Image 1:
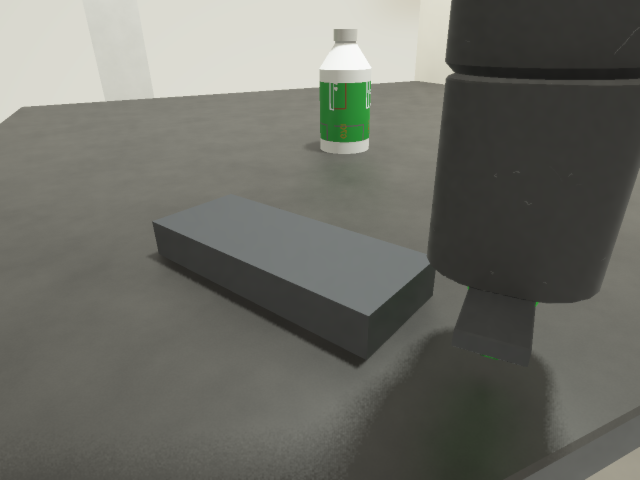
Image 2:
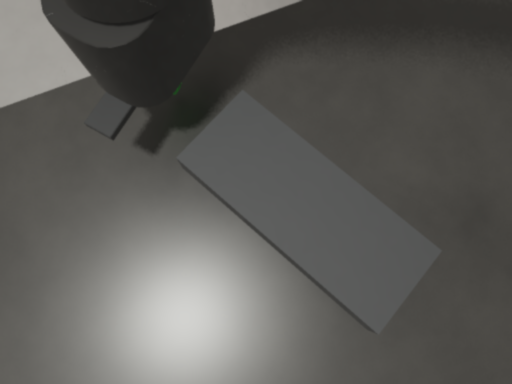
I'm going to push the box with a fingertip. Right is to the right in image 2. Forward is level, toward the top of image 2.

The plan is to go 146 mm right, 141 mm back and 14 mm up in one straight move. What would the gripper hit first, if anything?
The box
